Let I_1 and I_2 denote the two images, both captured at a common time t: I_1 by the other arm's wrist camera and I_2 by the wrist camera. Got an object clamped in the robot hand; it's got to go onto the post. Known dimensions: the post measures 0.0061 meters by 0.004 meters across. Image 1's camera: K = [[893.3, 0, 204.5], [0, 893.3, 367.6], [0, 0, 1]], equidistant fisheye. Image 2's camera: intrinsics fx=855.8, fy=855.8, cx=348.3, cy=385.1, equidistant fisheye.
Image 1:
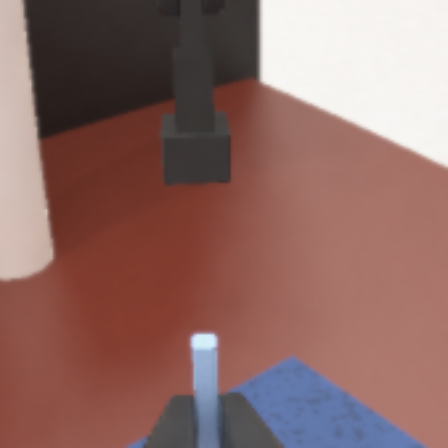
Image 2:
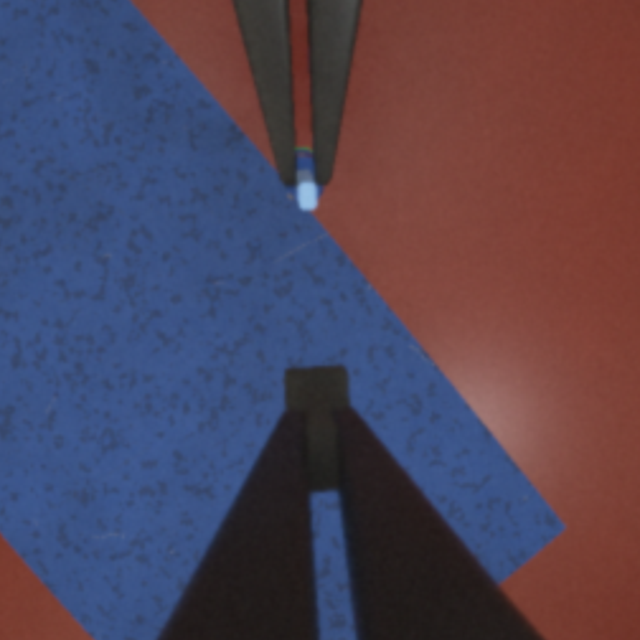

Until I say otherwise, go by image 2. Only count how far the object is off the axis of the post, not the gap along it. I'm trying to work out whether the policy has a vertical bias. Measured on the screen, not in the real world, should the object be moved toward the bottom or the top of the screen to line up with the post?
Top
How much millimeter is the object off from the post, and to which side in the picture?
1.1 mm to the right
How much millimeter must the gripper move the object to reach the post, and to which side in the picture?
1.1 mm to the left
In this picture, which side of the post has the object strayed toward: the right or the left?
It has strayed toward the right.
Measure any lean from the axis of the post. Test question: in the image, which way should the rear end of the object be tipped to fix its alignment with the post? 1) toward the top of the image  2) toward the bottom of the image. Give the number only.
2
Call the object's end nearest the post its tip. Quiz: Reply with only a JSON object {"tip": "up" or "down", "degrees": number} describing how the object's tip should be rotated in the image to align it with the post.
{"tip": "up", "degrees": 9}
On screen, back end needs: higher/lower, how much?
Lower, 9°
